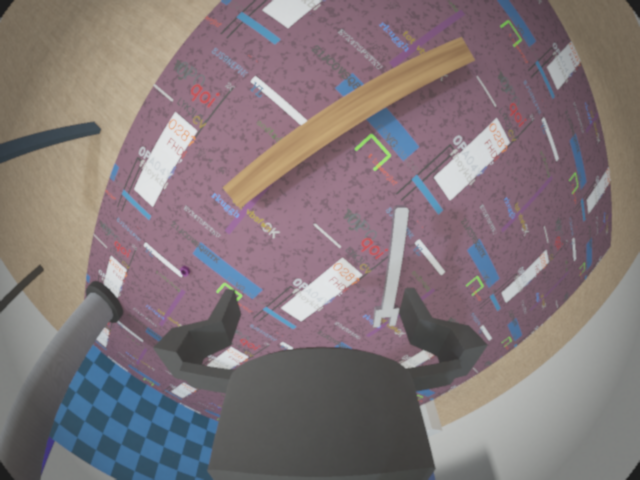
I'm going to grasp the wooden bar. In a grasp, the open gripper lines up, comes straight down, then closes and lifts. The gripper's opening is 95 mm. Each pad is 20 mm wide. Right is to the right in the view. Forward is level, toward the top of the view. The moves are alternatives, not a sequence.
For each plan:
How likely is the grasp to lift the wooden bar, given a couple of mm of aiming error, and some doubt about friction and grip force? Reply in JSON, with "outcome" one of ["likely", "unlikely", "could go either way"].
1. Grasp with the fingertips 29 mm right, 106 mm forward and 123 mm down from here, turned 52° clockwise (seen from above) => {"outcome": "likely"}
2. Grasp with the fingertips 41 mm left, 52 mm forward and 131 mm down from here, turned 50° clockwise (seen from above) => {"outcome": "likely"}
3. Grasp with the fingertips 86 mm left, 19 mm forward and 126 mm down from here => {"outcome": "unlikely"}
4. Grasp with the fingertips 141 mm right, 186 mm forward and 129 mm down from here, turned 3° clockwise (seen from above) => {"outcome": "unlikely"}
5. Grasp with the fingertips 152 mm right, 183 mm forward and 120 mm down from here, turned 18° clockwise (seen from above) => {"outcome": "unlikely"}
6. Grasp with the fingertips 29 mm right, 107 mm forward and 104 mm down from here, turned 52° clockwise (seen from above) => {"outcome": "unlikely"}
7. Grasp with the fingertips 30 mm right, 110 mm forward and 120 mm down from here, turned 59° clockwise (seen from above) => {"outcome": "likely"}
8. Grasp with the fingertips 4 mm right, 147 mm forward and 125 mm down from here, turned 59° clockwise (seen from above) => {"outcome": "unlikely"}
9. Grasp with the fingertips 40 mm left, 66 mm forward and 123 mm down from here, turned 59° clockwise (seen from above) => {"outcome": "likely"}
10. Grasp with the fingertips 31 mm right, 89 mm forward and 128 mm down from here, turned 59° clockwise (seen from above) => {"outcome": "likely"}
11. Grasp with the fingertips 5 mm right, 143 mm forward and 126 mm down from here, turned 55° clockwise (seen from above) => {"outcome": "unlikely"}
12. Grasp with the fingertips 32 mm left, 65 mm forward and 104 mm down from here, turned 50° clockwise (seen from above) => {"outcome": "unlikely"}
